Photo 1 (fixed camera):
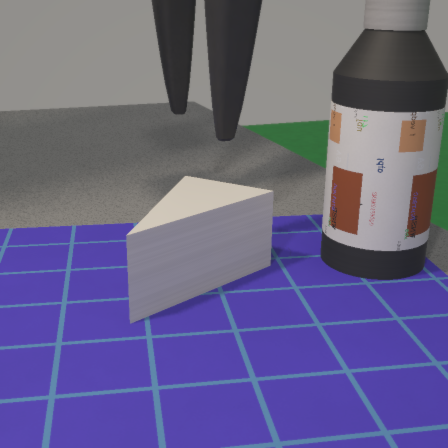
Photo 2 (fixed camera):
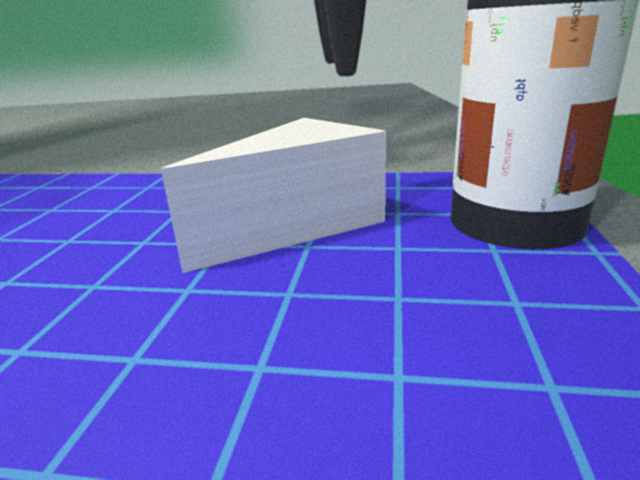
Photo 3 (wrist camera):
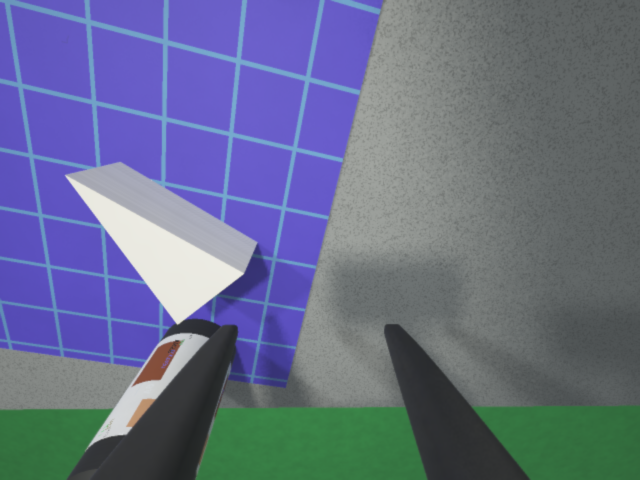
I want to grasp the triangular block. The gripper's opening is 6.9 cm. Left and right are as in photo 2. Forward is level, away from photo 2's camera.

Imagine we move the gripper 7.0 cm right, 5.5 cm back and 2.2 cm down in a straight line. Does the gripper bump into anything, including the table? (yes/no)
yes
